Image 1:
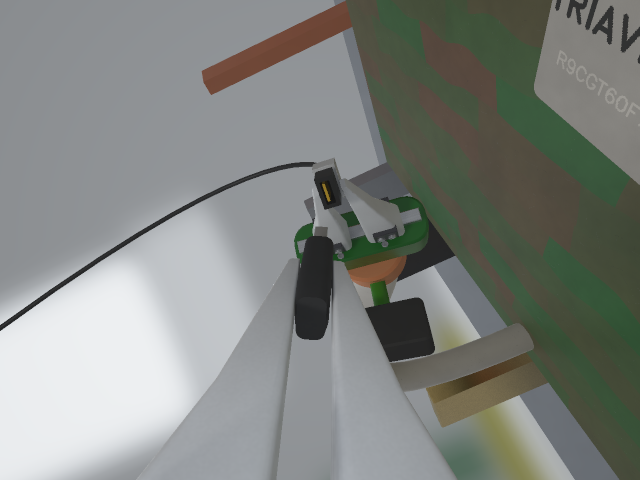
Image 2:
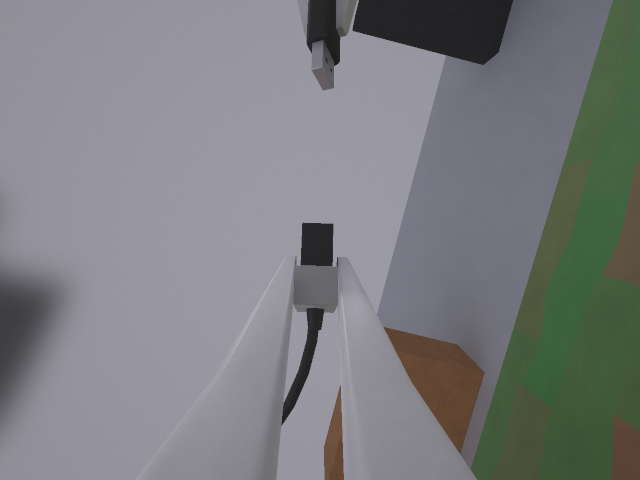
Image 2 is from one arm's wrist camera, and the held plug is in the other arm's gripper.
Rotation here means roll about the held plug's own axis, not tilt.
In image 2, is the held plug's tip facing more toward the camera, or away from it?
Toward
